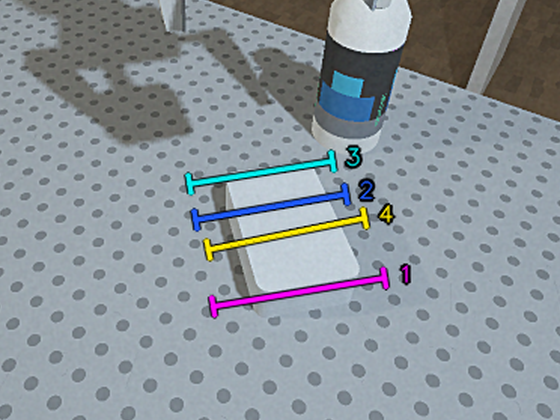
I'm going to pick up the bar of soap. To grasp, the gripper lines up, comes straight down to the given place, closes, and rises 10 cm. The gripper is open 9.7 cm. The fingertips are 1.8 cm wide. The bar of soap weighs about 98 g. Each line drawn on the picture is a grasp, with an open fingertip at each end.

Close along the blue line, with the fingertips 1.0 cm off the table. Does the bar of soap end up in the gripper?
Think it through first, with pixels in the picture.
Open fingertips: (195, 219) and (345, 194)
Way in: clear.
The fingers overlap it by 1.6 cm from their tips.
Width at the pads: 5.5 cm
Once gripped, the pads press on it head-on.
Weight: about 98 g
Center of mass: (285, 233), 2.4 cm horizontally from the middle of where it's gripped
The pads can hold that.
Answer: Yes
